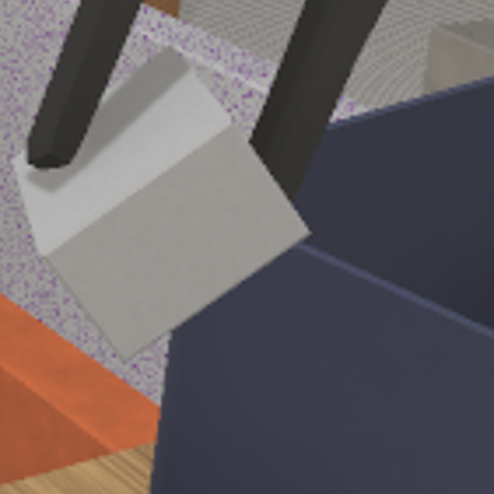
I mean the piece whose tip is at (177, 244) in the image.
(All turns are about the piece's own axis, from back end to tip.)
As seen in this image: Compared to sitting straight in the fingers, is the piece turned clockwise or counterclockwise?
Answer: clockwise
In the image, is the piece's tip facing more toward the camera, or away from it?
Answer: toward
